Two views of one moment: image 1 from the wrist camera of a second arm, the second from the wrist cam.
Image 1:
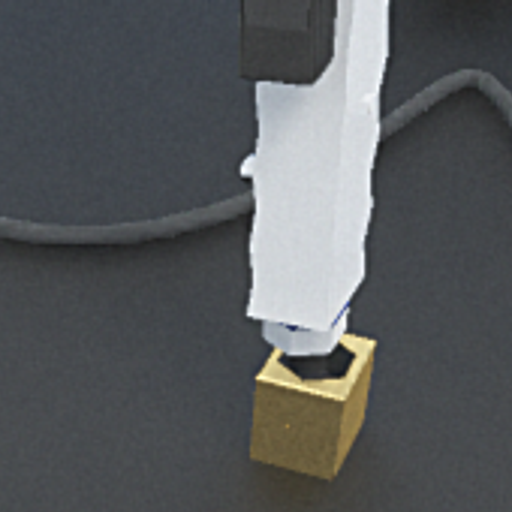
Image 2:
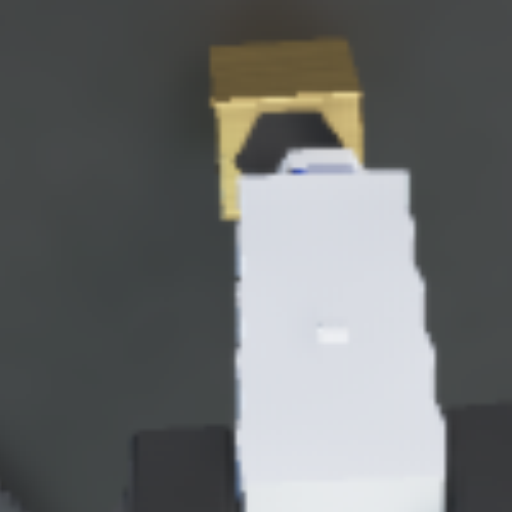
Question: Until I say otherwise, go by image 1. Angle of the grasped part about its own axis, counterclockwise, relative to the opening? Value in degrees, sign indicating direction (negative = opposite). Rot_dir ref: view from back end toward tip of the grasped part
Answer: -1
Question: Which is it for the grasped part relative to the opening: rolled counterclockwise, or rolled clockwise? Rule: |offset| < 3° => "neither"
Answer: neither
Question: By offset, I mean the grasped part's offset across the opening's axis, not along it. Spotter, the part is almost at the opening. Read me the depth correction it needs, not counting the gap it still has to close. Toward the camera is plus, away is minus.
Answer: -2.3 mm
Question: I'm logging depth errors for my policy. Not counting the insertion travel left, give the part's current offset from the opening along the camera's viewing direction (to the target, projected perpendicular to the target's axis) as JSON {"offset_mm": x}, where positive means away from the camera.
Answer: {"offset_mm": -2.3}
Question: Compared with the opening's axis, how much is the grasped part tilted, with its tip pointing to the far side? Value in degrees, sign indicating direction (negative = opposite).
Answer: -4
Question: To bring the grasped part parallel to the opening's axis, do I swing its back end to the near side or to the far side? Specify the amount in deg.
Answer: near side, 4°
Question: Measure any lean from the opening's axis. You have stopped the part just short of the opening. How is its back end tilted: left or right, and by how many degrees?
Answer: Left, 2°
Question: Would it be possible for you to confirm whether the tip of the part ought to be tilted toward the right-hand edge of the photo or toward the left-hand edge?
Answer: It ought to be tilted toward the left-hand edge.
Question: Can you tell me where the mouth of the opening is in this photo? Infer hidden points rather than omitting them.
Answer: [317, 358]
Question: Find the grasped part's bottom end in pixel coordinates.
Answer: [304, 335]
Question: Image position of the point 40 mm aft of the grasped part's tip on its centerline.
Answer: [320, 94]
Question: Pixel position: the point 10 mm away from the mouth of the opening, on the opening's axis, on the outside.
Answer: [323, 308]
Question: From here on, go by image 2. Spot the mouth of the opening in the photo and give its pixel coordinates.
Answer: [291, 157]
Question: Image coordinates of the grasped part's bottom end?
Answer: [320, 191]
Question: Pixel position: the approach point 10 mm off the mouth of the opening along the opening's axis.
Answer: [298, 194]
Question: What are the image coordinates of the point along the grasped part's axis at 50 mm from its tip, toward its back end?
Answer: [339, 456]
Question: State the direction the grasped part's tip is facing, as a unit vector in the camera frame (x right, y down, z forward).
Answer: [-0.07, -0.46, 0.89]
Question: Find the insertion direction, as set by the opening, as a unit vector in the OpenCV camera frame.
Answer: [-0.13, -0.40, 0.91]
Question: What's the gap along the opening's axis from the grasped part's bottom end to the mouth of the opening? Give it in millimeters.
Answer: 5.9 mm
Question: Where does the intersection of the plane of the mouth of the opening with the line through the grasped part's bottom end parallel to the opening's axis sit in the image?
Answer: [316, 170]
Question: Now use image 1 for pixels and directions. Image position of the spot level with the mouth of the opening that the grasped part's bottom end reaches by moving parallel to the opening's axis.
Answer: [300, 365]
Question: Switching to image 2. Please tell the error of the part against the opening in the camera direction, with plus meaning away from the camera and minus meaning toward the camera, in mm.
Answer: +2.3 mm
